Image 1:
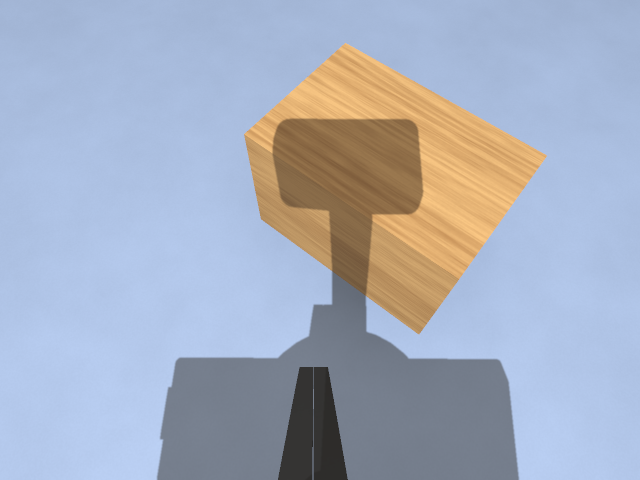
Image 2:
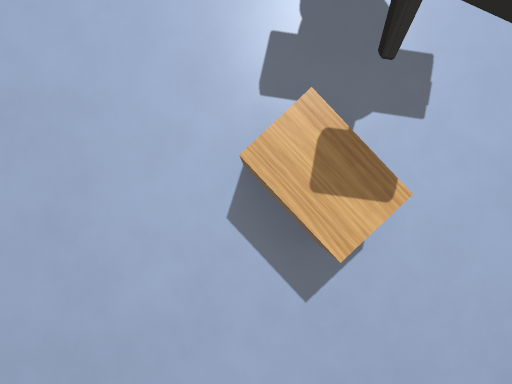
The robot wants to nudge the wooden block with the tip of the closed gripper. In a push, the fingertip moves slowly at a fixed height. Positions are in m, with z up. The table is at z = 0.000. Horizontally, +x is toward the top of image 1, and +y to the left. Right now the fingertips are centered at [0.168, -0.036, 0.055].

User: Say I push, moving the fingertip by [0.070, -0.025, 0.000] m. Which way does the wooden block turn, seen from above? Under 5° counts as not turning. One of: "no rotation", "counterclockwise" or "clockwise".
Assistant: no rotation
